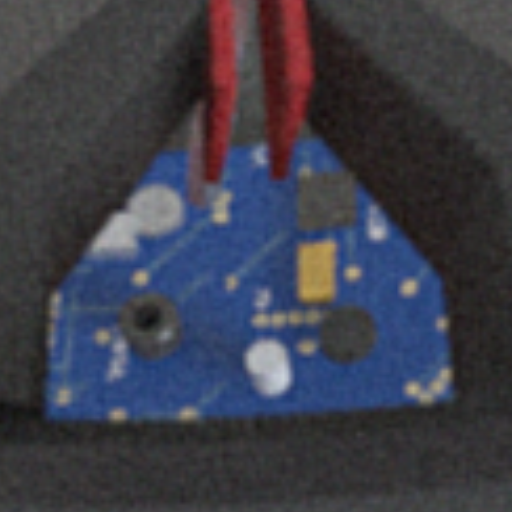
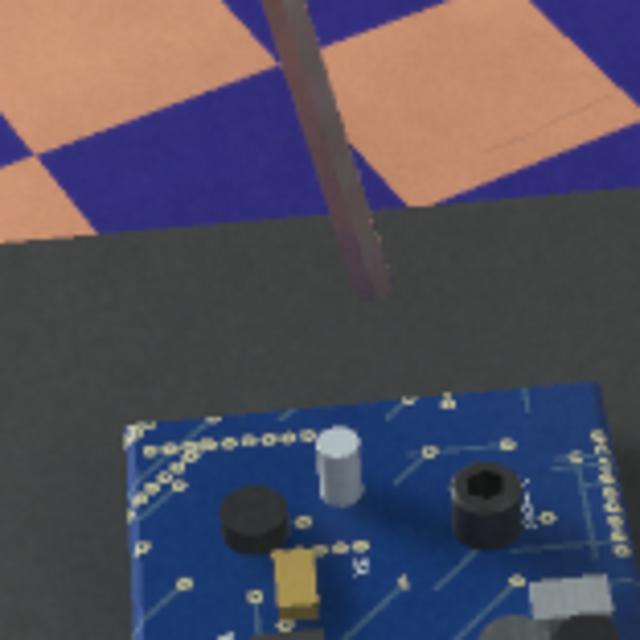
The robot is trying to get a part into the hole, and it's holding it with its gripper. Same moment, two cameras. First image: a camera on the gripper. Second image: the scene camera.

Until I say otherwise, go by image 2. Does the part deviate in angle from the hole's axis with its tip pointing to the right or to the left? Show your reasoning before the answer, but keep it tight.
Tip at [374, 290]
20 mm back along its center line: [317, 108]
If it were straight, that would be at [362, 101]
The difference has a component of 45.0 px to the left
At about 12.55 px/mm, that's 45.0 / 12.55 = 3.6 mm
Its back end leans asin(3.6 / 20) = 10° that way, so its tip points to the right
=> right
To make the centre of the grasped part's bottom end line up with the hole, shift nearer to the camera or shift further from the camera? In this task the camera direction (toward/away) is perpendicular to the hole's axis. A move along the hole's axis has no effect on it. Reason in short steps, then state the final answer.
Image 2: tip at [374, 290], hole at [485, 484]
Image 1: tip at [203, 193], hole at [146, 317]
Let g be the gap along the axis, d the offset away from image 2's camera, and s the offset to the right in image 2
s ≈ -9.0 mm
In image 2 it looks 16.7 mm out along the axis: 0.7 g + 0.71 d + 0.02 s = 16.7
In image 1 it looks 9.3 mm out along the axis: 0.41 g - 0.82 d + 0.4 s = 9.3
Solving: g = 26.6 mm, d = -2.4 mm
=> further
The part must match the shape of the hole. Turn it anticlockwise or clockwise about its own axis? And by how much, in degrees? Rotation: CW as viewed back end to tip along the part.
Unclear from this view: probably between 32° clockwise and 2° anticlockwise. A closer look or another angle would help.
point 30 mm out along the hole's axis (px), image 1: [99, 198]
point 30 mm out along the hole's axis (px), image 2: [478, 235]
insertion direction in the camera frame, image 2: [0.00, 0.69, 0.73]
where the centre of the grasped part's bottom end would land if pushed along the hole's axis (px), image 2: [388, 508]
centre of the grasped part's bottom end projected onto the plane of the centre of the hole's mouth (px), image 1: [231, 298]
